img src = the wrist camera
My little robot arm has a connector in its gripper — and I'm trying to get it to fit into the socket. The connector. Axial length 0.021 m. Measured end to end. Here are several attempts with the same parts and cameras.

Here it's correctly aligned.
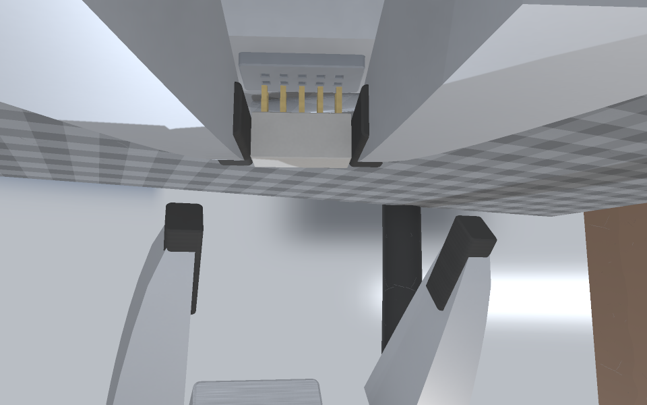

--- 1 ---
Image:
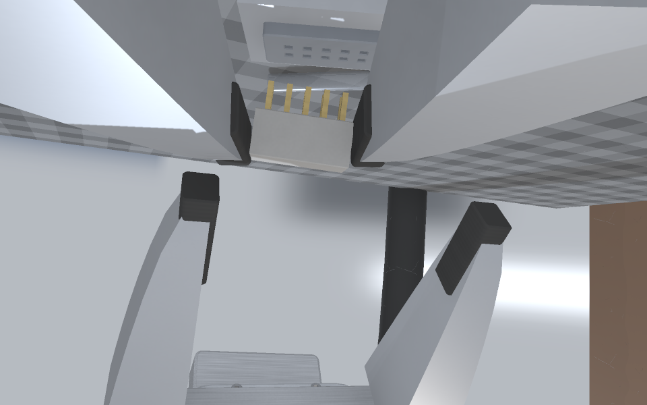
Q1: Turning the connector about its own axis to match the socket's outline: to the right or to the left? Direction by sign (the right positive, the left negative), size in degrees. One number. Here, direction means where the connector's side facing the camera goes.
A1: -3.6

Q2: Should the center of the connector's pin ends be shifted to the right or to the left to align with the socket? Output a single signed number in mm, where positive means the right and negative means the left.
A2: 4.2

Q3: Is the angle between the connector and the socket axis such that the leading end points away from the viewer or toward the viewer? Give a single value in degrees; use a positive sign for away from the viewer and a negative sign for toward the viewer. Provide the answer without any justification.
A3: -3.0

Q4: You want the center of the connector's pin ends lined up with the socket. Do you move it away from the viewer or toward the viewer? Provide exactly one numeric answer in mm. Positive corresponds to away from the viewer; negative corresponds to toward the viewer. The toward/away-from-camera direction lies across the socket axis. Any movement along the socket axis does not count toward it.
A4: -2.0
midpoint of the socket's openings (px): (325, 54)
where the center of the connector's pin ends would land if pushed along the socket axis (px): (310, 56)

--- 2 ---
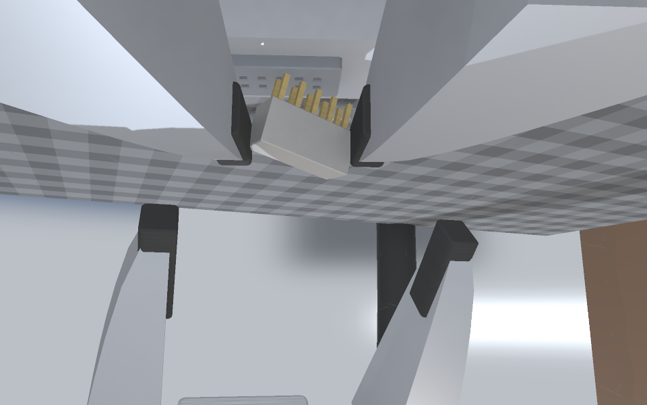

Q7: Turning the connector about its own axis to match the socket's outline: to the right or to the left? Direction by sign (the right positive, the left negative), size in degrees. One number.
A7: -27.2

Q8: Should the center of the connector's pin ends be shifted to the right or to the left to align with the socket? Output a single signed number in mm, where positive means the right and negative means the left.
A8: -9.6

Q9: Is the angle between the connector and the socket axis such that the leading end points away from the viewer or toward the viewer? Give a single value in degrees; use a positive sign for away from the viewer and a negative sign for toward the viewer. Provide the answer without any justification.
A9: 0.3
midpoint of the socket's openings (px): (280, 83)
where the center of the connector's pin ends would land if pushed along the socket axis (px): (314, 83)

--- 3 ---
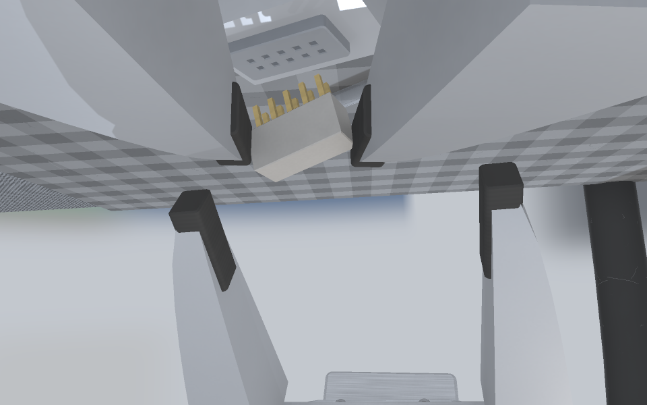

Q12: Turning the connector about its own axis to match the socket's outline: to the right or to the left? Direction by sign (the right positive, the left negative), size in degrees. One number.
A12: -1.6

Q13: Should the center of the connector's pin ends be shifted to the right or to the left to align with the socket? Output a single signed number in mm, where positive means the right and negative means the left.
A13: -1.1

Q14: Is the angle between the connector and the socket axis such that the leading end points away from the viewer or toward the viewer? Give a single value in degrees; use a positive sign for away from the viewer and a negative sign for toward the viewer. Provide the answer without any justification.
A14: 11.3

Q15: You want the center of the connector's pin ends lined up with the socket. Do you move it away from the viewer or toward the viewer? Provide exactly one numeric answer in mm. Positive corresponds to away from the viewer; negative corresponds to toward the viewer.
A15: -1.6
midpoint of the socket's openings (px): (285, 56)
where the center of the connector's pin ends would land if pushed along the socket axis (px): (289, 59)

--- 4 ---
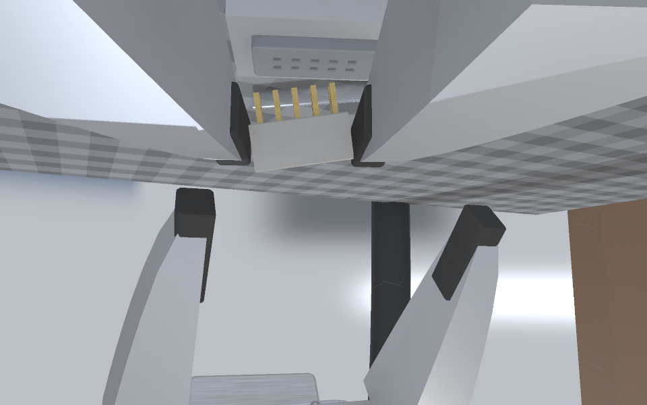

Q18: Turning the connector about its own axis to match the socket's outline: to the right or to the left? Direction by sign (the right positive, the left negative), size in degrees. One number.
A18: 2.1

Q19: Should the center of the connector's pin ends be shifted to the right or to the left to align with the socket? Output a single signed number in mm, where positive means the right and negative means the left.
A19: 5.4

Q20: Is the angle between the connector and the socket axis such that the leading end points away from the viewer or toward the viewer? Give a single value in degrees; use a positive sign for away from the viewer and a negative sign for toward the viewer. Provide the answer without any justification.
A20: -13.7

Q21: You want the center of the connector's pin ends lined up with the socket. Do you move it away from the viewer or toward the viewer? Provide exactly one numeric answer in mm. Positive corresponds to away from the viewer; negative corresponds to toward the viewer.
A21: 0.9
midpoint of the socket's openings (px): (313, 65)
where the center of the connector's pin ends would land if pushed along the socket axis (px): (294, 63)

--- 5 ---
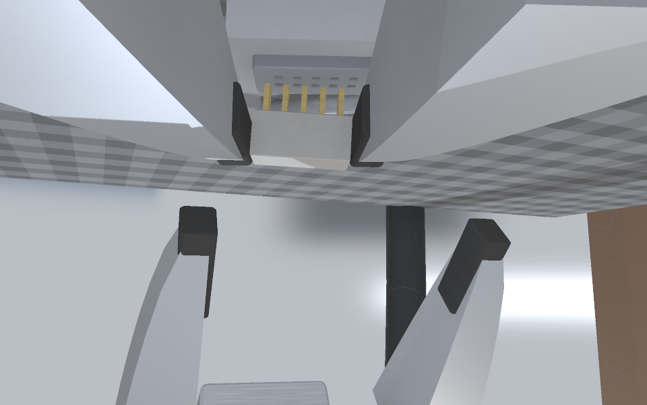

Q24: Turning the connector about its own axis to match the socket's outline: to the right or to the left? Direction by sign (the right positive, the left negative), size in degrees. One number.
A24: 0.0

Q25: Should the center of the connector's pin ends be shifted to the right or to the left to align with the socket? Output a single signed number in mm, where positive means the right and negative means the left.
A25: 2.9

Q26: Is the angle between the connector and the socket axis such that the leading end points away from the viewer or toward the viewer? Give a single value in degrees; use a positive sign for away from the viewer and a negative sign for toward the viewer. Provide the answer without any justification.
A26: 0.1

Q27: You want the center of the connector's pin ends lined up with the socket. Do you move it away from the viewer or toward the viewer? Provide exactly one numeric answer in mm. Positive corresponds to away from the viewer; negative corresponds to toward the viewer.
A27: -0.8
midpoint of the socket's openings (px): (315, 82)
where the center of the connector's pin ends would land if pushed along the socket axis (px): (304, 83)

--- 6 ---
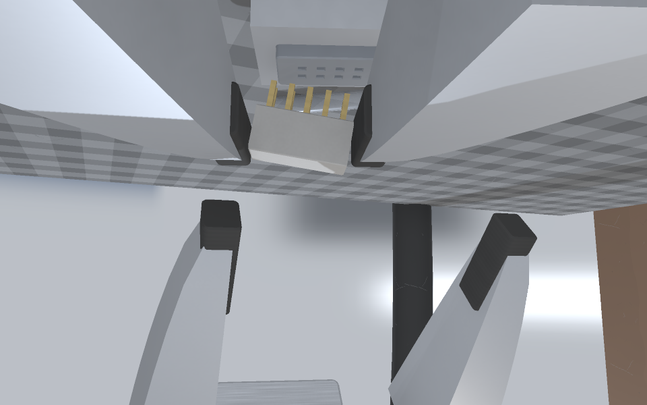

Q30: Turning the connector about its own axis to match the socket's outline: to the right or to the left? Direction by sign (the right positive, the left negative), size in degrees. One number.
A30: 0.0

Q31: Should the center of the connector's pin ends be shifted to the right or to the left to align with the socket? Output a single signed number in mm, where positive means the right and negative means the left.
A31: 7.8

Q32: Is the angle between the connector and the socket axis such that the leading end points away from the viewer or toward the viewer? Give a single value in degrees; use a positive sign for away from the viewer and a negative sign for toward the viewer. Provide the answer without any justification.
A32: 0.9

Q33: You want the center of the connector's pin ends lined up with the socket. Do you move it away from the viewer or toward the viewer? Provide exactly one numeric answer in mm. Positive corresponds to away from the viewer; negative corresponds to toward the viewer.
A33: -4.3
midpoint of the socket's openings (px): (338, 73)
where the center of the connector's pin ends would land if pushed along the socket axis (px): (310, 79)

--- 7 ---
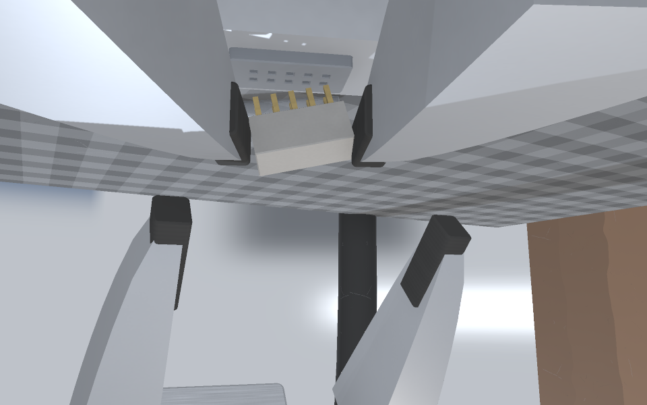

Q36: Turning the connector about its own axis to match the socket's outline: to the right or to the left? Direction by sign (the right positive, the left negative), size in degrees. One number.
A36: 6.1

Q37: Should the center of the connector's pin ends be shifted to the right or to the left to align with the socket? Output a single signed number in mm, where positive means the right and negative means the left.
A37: -0.7

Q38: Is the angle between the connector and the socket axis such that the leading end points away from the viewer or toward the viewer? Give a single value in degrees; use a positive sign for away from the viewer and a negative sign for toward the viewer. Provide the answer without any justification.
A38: 18.9

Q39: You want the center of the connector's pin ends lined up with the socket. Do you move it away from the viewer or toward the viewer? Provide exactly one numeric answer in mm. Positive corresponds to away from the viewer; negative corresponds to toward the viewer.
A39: -2.9
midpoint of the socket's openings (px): (289, 78)
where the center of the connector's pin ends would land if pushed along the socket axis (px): (291, 82)
